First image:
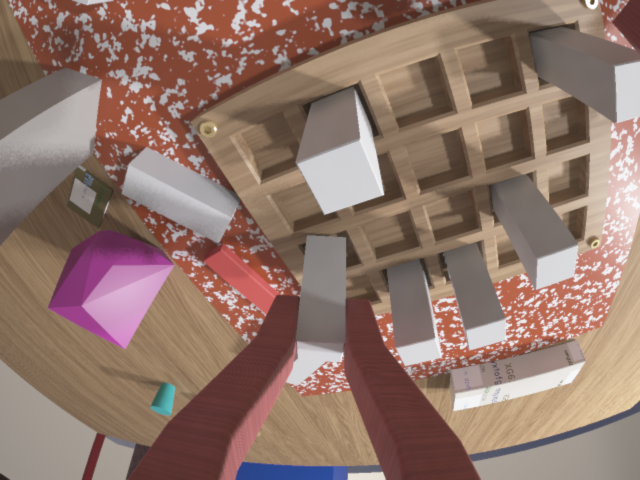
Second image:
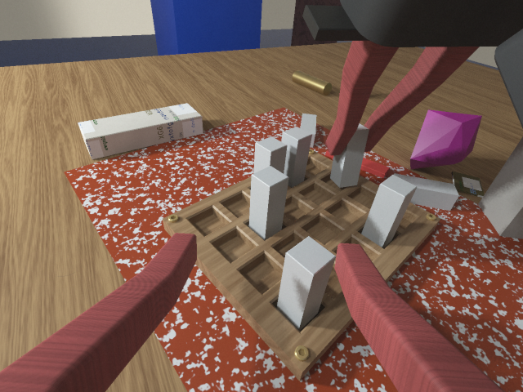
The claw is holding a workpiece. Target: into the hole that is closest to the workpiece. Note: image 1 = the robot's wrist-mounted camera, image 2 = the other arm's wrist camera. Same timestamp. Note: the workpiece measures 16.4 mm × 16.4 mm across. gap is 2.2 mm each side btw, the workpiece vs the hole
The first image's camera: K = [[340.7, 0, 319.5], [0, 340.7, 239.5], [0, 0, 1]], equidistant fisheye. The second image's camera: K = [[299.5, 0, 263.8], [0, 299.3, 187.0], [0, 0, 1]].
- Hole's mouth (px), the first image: (331, 256)
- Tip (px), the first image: (325, 248)
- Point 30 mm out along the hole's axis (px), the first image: (329, 308)
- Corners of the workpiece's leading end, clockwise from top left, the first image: (306, 234), (345, 236), (342, 261), (307, 259)
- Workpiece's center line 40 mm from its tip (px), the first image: (321, 329)
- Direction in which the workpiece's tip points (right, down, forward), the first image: [0.05, -0.72, 0.69]
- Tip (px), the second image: (343, 181)
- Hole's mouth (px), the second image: (337, 179)
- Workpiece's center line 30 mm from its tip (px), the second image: (349, 149)
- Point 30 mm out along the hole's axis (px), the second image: (345, 149)
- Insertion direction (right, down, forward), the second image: [-0.06, 0.79, 0.61]
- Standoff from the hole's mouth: 1 mm
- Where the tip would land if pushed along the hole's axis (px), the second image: (342, 182)
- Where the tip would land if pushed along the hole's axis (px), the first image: (325, 247)
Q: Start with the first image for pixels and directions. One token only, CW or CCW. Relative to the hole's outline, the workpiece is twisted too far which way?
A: CW
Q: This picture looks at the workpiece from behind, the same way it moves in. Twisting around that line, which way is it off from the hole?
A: Clockwise.
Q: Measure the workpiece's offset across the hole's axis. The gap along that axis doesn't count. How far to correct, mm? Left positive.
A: -3 mm
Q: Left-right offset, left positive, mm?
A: 3 mm
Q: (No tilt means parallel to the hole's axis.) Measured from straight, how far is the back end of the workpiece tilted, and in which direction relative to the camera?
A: 6°, away from the camera
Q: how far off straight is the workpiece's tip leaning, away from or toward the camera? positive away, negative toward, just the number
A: -6°
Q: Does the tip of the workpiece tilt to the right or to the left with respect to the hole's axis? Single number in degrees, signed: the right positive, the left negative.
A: -1
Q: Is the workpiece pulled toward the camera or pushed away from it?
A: pulled
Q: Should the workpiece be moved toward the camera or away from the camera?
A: away from the camera
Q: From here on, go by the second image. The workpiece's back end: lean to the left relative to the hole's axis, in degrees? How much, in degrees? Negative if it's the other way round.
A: 4
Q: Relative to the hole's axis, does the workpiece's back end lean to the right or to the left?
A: Left
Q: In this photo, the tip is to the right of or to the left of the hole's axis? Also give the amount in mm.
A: Right, 5 mm
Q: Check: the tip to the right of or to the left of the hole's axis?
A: Right
